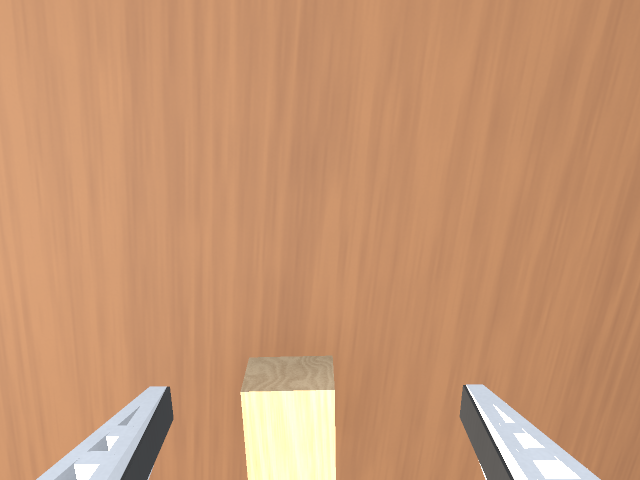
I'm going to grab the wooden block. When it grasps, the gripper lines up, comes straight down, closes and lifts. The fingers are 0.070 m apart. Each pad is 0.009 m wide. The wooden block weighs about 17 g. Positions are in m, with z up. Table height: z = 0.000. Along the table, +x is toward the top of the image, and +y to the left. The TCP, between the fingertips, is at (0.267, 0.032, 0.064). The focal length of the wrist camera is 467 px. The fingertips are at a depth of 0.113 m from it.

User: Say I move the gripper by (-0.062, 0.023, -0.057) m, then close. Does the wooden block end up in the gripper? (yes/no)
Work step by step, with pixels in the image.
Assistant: Open fingertips: (171, 442) and (347, 441)
Their height above the table: 0.007 m
Way in: clear.
The fingers overlap it by 0.015 m from their tips.
Width at the pads: 0.033 m
Once gripped, the pads press on it about 5° from head-on.
Weight: about 17 g
Center of mass: (291, 417), 0.015 m horizontally from the middle of where it's gripped
The pads can hold that.
Answer: yes
